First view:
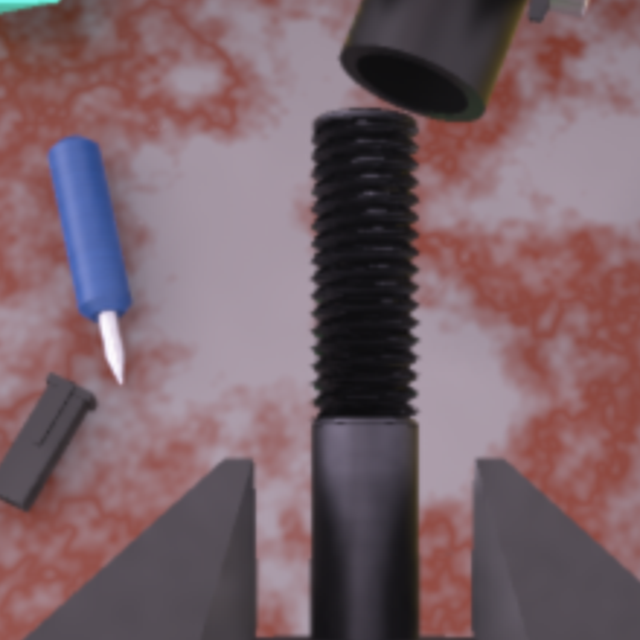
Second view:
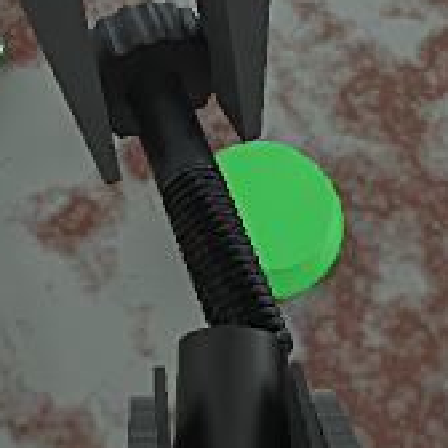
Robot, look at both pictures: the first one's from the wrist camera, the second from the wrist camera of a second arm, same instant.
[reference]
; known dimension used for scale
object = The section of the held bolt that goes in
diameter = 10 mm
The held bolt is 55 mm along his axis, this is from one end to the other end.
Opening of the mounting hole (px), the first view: (411, 84)
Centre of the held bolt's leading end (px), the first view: (365, 121)
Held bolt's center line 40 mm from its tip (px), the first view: (365, 563)
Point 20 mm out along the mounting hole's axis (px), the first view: (328, 297)
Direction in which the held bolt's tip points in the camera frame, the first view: [0.00, -1.00, 0.08]
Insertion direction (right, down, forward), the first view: [0.35, -0.93, 0.14]
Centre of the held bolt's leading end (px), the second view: (260, 358)
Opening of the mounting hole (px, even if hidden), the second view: (232, 347)
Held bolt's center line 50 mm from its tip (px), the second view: (147, 75)
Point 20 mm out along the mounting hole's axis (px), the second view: (233, 199)
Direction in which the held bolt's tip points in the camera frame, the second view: [0.29, 0.66, -0.69]
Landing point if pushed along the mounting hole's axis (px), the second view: (260, 372)
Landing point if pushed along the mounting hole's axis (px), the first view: (372, 104)
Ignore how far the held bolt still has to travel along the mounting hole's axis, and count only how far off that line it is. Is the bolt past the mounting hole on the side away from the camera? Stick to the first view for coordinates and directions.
Yes
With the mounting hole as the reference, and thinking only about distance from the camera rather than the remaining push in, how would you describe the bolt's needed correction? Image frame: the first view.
Closer to the camera
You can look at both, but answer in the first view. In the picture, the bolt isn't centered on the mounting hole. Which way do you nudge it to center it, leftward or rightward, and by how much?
Rightward, 2.6 mm
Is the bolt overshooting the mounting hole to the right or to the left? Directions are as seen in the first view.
left
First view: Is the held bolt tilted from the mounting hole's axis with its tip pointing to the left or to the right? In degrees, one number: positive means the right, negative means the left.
-21.1
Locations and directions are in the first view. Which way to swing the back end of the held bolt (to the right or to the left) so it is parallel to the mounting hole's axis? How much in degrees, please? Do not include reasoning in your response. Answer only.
Left, 21.1°
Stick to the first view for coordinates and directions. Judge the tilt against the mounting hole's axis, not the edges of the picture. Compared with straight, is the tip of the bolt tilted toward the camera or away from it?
The tip is tilted 1.7° toward the camera.
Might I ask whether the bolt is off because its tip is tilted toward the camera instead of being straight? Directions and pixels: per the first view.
Yes
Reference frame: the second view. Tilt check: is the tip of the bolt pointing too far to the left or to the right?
right
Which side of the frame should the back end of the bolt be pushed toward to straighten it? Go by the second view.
Right
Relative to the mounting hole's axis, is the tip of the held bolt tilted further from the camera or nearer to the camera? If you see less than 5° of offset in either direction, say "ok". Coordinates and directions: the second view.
ok
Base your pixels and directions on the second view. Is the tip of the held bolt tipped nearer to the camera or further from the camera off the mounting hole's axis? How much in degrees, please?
Nearer, 3.8°
